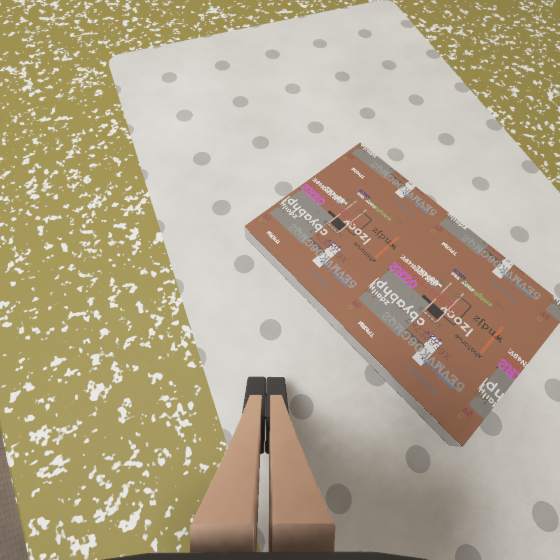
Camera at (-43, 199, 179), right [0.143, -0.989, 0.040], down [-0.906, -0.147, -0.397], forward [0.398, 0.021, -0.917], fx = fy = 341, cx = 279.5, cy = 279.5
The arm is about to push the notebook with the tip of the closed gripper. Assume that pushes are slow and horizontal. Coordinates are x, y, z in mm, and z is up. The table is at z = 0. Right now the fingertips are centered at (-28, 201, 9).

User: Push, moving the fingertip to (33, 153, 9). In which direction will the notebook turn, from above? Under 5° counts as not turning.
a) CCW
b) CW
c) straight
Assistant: c

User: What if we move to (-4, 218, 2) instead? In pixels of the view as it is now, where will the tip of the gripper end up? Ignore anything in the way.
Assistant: (240, 342)

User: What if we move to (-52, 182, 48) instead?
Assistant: (310, 465)
